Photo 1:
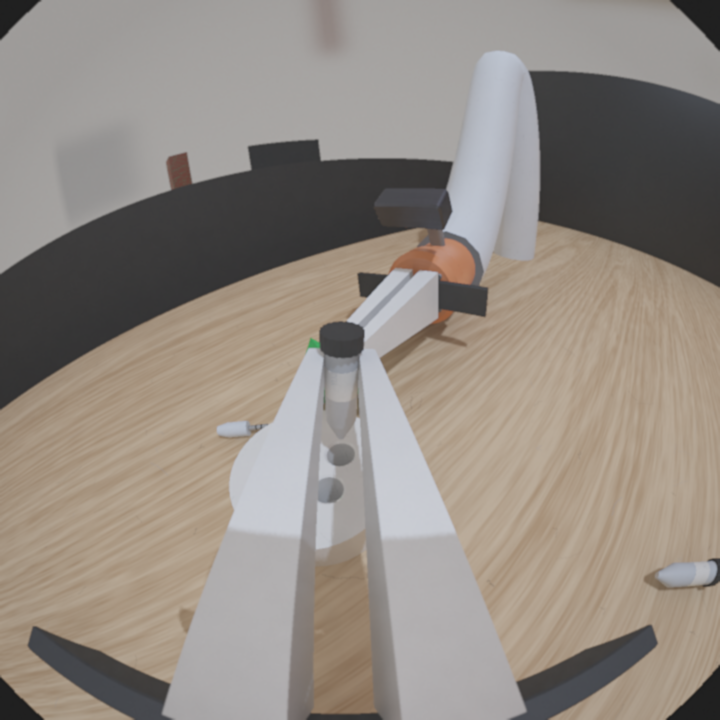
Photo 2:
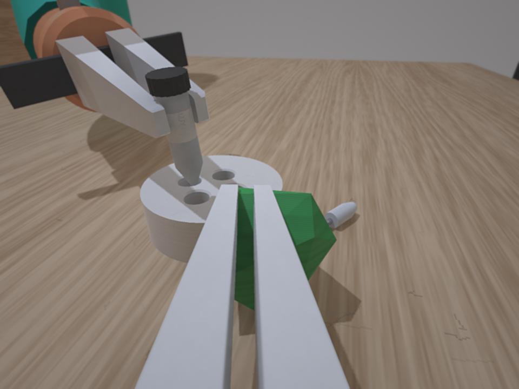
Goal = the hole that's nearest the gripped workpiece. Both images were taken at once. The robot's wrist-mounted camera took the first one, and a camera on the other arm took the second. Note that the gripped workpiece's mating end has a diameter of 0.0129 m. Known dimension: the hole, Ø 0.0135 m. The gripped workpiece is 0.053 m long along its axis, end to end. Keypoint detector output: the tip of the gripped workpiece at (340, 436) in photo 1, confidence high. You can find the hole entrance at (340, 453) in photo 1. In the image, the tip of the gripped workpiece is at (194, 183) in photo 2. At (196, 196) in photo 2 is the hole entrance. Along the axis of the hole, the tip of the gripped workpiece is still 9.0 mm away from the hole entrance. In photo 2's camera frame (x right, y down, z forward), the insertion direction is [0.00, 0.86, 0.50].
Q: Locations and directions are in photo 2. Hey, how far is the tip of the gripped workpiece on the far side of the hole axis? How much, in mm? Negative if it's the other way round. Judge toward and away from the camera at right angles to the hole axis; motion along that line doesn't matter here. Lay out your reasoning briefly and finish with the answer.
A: Photo 2: tip at (194, 183), hole at (196, 196)
Photo 1: tip at (340, 436), hole at (340, 453)
Let g be the gap along the axis, d the offset away from photo 2's camera, and s the offset to the right in photo 2
s ≈ -0.3 mm
In photo 2 it looks 6.3 mm out along the axis: 0.87 g + 0.5 d = 6.3
In photo 1 it looks 7.2 mm out along the axis: 0.61 g - 0.66 d + 0.43 s = 7.2
Solving: g = 8.9 mm, d = -2.9 mm
Answer: -2.9
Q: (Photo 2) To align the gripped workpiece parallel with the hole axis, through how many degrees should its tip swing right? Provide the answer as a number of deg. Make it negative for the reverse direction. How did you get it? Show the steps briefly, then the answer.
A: Tip at (194, 183)
50 mm back along its center line: (168, 80)
If it were straight, that would be at (180, 75)
The difference has a component of 12.2 px left
At about 2.58 px/mm, that's 12.2 / 2.58 = 4.7 mm
Its upper end leans asin(4.7 / 50) = 5° that way, so its tip points right
Answer: -5
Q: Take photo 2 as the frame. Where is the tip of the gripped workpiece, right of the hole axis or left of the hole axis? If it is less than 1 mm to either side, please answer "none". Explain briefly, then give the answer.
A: Tip at (194, 183), hole at (196, 196)
Gap along the axis ≈ 9.0 mm
Pushed straight in, it lands at (196, 199)
Its miss has a component of 0.6 px left
Scale that way ≈ 2.0 px/mm
Offset = 0.6 / 2.0 = 0.3 mm
Answer: none
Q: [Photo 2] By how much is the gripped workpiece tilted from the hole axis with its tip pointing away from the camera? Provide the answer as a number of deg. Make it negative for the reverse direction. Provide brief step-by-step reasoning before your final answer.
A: If it were straight, the gripped workpiece would be seen about 62° from end-on
It's seen about 56° from end-on
Its upper end leans 62 - 56 = 6° closer to the camera, so its tip points farther from the camera
Answer: 6
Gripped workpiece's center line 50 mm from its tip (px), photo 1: (341, 337)
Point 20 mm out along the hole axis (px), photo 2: (191, 160)
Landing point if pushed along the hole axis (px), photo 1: (343, 448)
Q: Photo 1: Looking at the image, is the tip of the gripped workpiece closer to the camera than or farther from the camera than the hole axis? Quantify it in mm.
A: Farther, 2.3 mm
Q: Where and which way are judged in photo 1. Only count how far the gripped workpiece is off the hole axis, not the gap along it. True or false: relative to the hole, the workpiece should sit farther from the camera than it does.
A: False
